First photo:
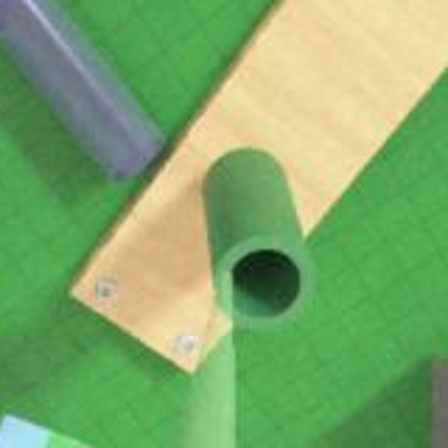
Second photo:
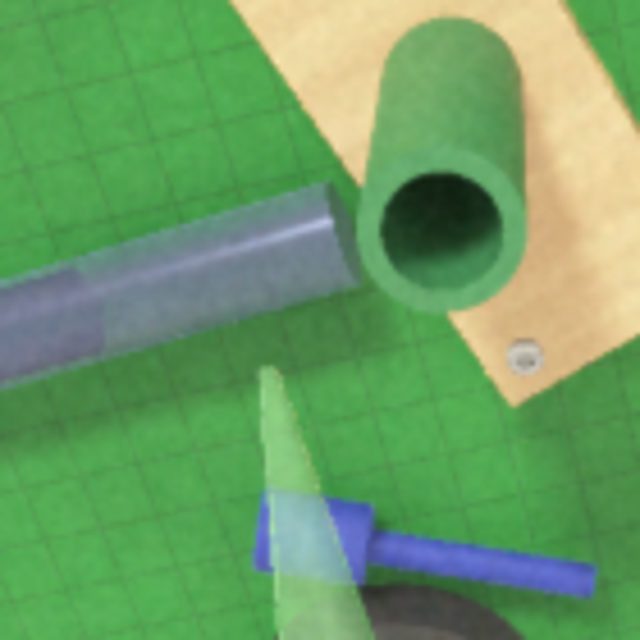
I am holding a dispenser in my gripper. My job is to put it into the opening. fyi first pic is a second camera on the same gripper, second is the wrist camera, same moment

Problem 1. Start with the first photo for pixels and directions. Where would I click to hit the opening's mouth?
(264, 284)

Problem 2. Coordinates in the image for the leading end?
(226, 275)

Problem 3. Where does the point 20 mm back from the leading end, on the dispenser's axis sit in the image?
(215, 367)

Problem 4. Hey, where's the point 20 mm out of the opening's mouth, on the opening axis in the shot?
(274, 335)

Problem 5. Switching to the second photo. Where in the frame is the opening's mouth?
(441, 232)

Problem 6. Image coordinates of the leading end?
(268, 374)

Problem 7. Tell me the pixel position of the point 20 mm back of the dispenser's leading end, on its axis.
(298, 514)

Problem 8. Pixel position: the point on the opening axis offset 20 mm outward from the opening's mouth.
(436, 309)

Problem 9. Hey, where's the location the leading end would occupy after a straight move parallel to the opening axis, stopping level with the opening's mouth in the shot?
(294, 262)

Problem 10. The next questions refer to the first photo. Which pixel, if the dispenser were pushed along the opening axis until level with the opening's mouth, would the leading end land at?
(216, 210)

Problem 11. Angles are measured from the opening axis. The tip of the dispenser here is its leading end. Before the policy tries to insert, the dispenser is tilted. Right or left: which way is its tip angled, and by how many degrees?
Right, 10 degrees

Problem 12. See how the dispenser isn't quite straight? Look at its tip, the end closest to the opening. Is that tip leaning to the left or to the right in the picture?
Right

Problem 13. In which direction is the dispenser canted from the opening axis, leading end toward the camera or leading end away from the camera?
Toward

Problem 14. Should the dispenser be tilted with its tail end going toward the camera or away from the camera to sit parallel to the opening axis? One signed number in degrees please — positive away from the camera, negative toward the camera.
-14

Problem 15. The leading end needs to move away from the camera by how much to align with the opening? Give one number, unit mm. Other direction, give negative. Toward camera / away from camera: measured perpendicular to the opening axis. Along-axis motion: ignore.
14.6

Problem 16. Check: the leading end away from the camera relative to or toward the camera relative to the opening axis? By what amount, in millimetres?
14.6 mm toward

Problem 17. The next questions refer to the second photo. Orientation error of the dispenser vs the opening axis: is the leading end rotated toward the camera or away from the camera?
Toward

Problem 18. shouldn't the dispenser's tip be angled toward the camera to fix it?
no
